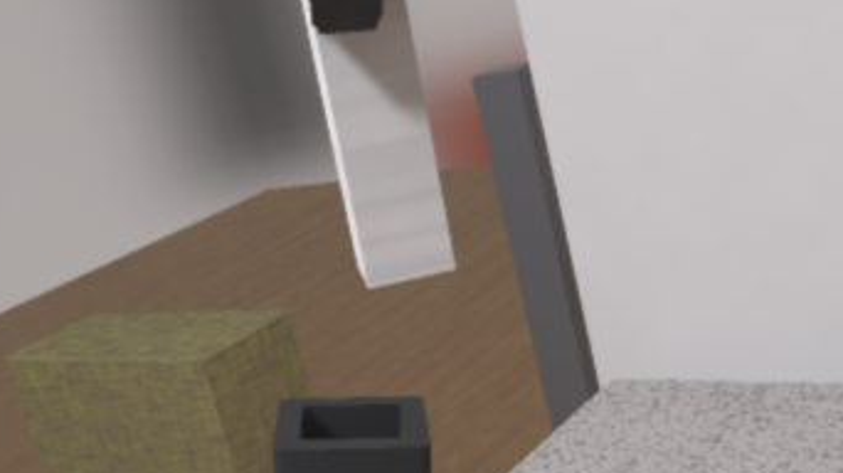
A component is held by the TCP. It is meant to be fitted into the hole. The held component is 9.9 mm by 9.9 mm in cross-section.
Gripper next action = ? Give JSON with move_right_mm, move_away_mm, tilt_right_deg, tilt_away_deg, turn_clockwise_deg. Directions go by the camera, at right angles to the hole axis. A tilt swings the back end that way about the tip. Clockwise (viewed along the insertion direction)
{"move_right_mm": -6.3, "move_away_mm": -7.8, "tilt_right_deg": 10, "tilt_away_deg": 3, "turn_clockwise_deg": 6}
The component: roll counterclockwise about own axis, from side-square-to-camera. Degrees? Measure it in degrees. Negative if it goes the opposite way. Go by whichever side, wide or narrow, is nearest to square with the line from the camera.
5.9
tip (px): (405, 268)
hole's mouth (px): (351, 421)
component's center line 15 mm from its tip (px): (380, 139)
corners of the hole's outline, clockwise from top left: (303, 405), (400, 403), (404, 438), (299, 440)
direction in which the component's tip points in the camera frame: [0.19, 0.93, 0.31]
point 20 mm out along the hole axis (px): (348, 245)
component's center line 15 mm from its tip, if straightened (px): (404, 136)
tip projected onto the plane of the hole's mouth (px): (406, 398)
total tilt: 10.9 degrees
